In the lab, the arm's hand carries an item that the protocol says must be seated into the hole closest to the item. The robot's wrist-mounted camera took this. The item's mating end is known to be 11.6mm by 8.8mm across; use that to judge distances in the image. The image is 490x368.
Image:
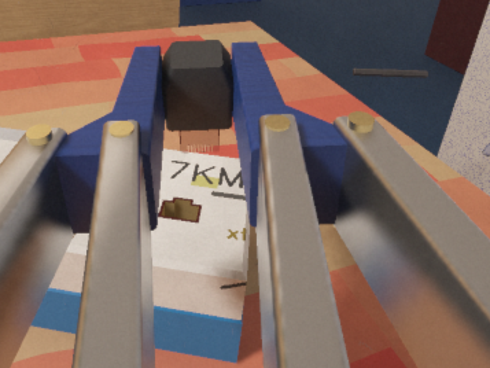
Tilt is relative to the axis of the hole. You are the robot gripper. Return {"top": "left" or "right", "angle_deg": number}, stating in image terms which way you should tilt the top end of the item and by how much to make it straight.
{"top": "right", "angle_deg": 4}
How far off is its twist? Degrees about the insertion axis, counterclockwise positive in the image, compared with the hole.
+10
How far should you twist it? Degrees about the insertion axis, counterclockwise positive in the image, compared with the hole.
-10
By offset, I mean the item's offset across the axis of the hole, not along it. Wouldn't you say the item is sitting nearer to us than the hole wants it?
Yes
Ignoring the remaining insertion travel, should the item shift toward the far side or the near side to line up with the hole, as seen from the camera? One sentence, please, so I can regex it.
It should shift toward the far side.
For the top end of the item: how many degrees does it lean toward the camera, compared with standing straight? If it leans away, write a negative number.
+19°
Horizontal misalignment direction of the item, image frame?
right
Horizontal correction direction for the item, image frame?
left
